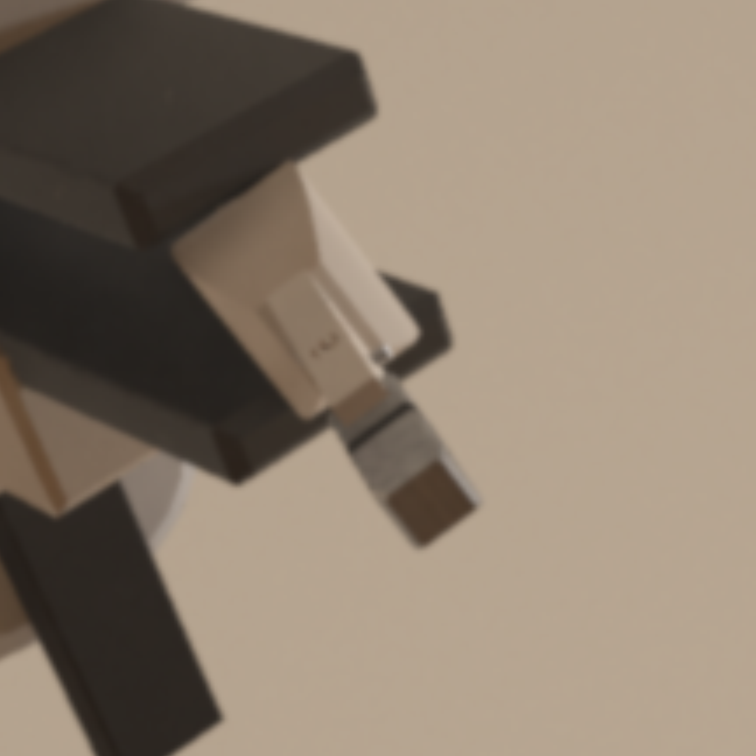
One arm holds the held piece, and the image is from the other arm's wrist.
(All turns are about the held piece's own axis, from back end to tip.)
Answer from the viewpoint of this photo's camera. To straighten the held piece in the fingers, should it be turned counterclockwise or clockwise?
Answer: Clockwise
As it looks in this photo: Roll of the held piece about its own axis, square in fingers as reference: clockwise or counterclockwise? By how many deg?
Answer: Counterclockwise, 17°
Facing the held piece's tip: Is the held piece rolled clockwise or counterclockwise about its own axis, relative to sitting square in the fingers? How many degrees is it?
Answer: Counterclockwise, 17°
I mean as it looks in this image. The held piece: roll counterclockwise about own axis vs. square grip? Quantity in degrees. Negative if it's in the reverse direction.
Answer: 17
